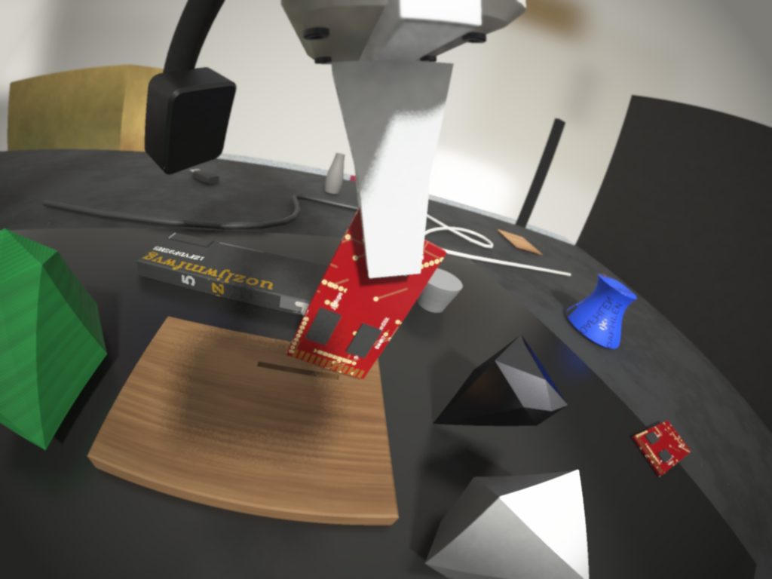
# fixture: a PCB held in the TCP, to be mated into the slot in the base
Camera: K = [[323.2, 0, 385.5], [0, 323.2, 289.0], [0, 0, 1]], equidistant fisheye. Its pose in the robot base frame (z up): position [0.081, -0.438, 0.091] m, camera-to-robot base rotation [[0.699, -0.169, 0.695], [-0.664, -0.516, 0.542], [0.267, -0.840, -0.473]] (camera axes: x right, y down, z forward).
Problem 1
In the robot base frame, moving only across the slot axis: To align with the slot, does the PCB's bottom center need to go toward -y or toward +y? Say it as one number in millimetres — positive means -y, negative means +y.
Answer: -7.1
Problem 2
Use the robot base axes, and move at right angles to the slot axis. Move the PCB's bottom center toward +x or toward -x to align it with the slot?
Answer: -x
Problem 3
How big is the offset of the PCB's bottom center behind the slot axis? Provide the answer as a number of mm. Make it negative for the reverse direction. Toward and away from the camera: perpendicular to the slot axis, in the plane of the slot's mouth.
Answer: -1.5
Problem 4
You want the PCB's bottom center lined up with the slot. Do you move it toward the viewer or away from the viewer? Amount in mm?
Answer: 1.5 mm away
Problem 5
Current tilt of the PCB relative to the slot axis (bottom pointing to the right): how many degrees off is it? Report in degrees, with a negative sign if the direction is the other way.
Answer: -14
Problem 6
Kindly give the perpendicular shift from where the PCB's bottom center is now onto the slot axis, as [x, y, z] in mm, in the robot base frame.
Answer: [-6.0, 7.1, 0.0]
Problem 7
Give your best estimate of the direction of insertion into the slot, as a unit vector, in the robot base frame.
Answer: [0.00, 0.00, -1.00]
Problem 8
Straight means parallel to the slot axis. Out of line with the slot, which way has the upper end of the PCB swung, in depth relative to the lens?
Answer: Away from the lens
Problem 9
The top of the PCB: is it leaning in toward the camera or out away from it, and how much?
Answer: Out away from the camera, 4 degrees
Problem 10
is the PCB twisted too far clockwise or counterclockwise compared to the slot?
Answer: counterclockwise
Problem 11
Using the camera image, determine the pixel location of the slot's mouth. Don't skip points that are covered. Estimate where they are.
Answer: (298, 371)
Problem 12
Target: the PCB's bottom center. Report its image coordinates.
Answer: (325, 366)
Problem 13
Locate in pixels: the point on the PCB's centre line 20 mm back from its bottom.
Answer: (351, 322)
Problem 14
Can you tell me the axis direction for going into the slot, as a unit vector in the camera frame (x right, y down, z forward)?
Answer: [-0.27, 0.84, 0.47]
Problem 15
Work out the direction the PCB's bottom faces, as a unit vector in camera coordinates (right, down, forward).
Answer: [-0.48, 0.80, 0.36]
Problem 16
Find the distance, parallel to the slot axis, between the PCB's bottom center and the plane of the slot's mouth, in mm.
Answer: 6.1 mm
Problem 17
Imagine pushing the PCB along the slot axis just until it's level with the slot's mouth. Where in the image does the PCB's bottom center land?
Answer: (323, 378)
